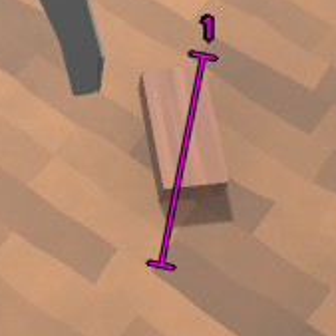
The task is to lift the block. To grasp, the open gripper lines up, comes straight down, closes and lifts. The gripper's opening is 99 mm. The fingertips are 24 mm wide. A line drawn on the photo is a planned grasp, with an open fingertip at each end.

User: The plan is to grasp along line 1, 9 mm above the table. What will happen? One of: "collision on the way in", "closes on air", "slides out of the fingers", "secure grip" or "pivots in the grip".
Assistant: secure grip
